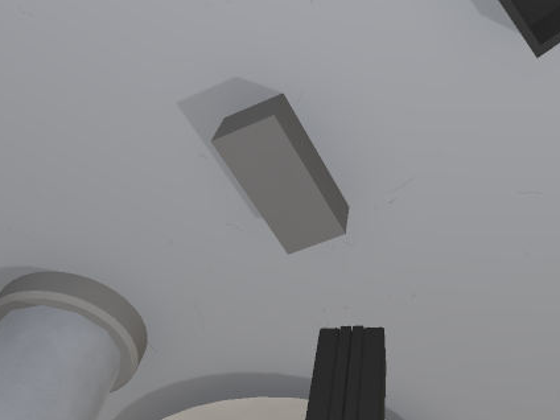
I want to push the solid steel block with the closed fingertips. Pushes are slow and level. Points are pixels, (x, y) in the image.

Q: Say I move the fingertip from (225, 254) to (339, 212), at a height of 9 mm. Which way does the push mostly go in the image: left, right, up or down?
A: right

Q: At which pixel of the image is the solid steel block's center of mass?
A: (285, 176)

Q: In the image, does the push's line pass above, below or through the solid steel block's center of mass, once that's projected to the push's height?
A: Below it

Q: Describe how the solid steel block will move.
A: It slides, and turns counterclockwise by about 40° (seen from above).
